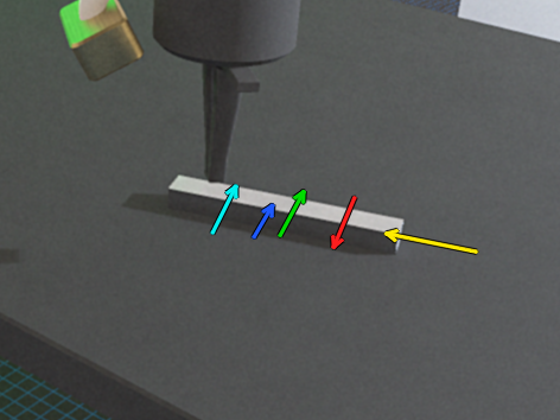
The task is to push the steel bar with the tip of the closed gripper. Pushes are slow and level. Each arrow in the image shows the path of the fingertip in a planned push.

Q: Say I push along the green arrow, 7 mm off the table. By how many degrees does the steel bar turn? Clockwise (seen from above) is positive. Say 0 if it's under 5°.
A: -33
